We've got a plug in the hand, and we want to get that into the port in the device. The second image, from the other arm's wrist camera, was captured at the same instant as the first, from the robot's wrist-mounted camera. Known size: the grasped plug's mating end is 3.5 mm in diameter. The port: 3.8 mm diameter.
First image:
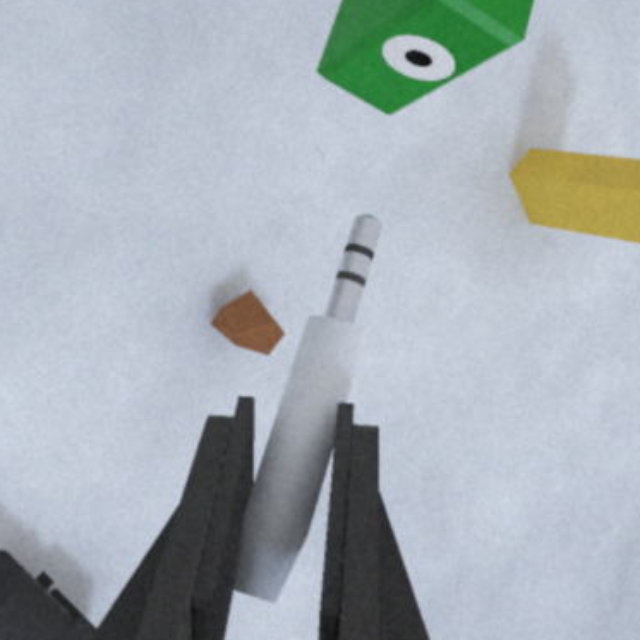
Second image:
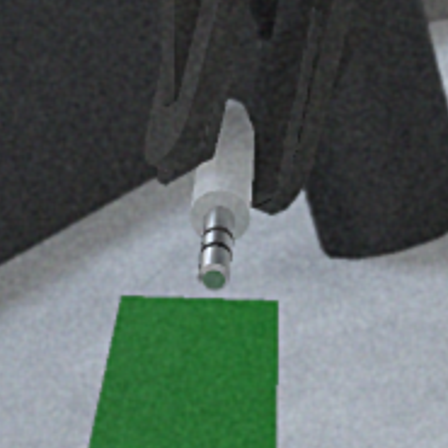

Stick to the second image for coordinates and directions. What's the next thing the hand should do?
It's lined up and straight, so guide it straight in.
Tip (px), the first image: [369, 218]
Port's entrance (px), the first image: [418, 58]
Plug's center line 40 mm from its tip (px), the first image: [263, 565]
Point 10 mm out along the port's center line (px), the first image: [398, 122]
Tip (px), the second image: [213, 279]
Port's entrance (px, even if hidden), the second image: [200, 415]
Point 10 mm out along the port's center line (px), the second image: [206, 352]
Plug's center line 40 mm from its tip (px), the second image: [229, 124]
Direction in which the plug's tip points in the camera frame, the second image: [-0.04, 0.48, -0.88]
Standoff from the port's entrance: 23.7 mm
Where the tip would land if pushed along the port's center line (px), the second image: [200, 415]
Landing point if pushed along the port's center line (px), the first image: [418, 58]
